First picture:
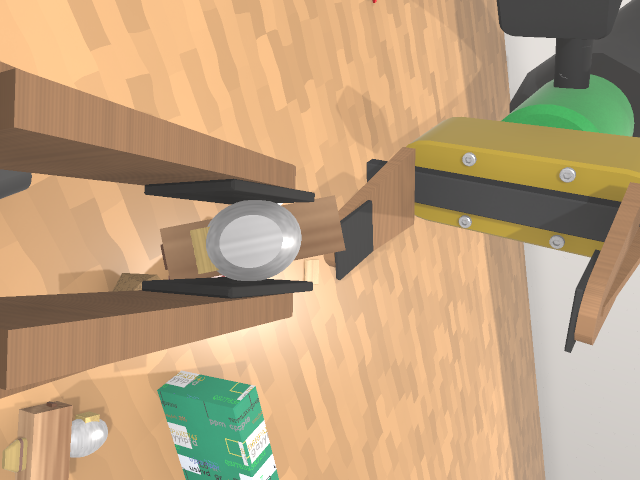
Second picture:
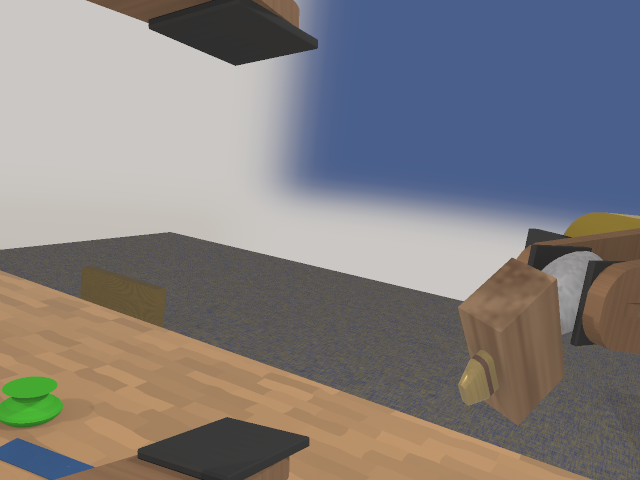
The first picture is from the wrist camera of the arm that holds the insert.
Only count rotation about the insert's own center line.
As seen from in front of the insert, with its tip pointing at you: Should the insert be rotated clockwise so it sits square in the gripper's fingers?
No

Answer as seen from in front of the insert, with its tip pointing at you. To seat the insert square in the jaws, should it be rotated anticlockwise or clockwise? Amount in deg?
Anticlockwise, 13°

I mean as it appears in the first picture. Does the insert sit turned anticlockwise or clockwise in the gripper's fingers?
Anticlockwise

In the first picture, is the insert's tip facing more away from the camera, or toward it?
Away

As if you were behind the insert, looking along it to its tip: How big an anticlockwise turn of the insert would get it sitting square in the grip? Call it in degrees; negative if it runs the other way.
-13
